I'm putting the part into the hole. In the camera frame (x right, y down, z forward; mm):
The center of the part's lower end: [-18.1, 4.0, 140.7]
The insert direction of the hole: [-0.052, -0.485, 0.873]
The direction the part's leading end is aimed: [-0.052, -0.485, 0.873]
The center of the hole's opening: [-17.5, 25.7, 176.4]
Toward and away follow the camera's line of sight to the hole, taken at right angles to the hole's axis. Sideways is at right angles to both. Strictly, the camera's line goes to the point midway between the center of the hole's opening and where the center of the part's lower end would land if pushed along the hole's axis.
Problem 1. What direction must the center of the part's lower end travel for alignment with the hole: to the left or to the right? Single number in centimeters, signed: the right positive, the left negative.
0.60
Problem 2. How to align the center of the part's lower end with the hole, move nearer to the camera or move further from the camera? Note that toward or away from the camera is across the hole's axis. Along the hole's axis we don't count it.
Further
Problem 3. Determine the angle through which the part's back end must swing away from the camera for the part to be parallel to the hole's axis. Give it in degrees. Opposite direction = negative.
0
